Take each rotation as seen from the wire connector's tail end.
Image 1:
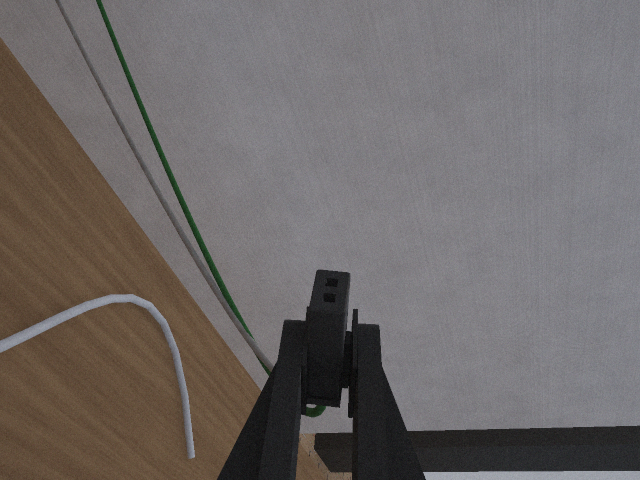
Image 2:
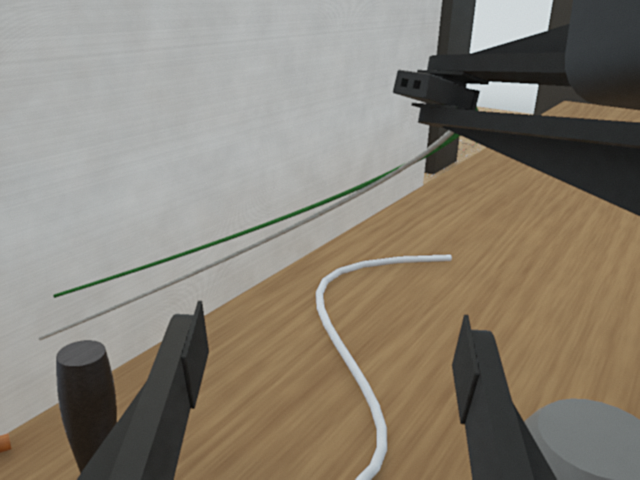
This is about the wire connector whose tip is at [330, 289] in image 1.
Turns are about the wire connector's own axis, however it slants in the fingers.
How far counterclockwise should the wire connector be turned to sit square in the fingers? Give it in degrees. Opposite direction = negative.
-5
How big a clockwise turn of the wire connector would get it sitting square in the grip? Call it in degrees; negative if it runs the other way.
5
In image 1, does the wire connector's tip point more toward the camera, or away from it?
toward
